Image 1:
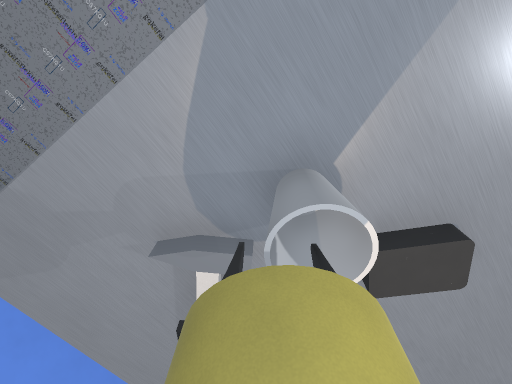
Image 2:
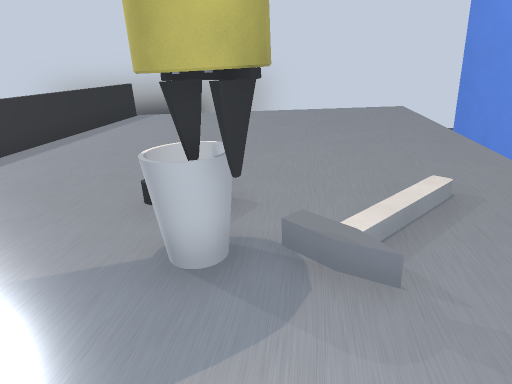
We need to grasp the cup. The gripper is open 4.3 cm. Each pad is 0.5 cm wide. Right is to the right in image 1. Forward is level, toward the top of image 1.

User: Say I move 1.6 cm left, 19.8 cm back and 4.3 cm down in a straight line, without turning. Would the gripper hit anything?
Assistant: Yes.
